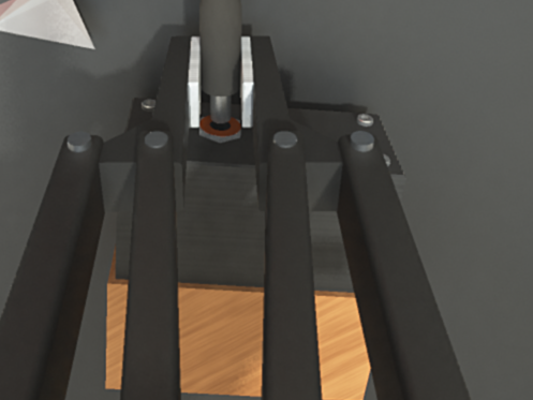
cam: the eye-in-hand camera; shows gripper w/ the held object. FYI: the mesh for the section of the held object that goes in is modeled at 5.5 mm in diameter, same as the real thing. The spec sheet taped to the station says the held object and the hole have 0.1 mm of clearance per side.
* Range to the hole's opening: 18.0 cm
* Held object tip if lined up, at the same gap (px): (220, 119)
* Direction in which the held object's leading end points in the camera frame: [0.00, 0.87, 0.50]
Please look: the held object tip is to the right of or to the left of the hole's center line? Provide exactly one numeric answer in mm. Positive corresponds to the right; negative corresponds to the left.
0
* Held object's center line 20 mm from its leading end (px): (220, 55)
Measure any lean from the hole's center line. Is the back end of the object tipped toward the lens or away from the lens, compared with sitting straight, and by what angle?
Toward the lens, 6°
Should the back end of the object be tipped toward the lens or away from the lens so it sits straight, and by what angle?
Away from the lens, 6°
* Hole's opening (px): (220, 125)
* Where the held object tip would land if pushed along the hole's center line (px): (220, 125)
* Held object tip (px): (220, 119)
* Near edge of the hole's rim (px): (219, 130)
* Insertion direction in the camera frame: [-0.08, 0.91, 0.40]
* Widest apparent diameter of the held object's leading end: 14 px
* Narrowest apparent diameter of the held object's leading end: 9 px
